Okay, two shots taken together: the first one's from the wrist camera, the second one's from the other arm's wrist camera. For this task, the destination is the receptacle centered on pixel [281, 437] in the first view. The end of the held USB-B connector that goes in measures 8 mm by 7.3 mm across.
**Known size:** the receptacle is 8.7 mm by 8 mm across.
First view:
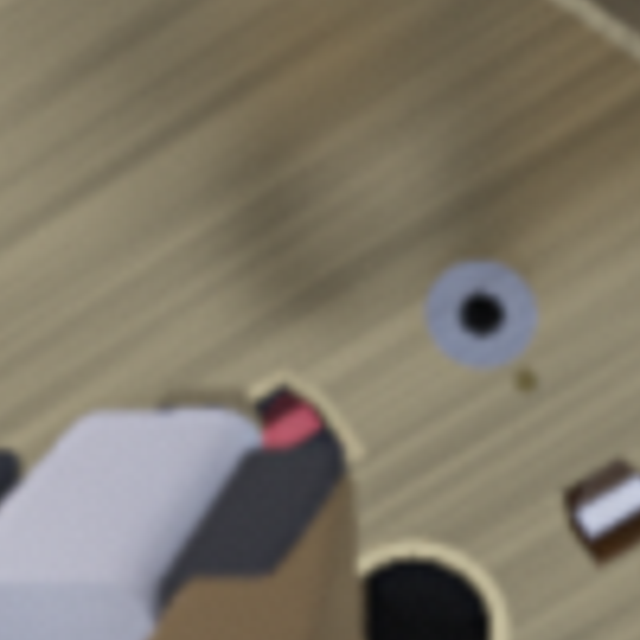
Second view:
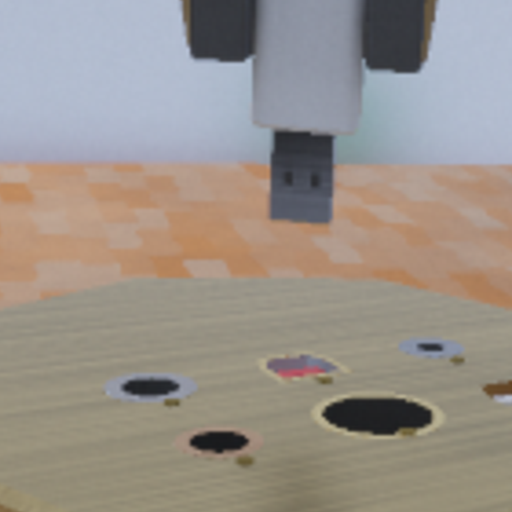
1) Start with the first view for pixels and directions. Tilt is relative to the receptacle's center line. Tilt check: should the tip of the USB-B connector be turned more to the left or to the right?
right
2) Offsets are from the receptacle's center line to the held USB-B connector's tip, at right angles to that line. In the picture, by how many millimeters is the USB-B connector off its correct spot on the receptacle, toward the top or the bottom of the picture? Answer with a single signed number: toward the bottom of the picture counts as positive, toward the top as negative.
-7.4 mm
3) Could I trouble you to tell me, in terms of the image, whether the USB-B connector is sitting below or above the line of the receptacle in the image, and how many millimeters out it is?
Above, 7.4 mm
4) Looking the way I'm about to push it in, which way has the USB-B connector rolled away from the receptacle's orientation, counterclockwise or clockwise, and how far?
Clockwise, 32°.
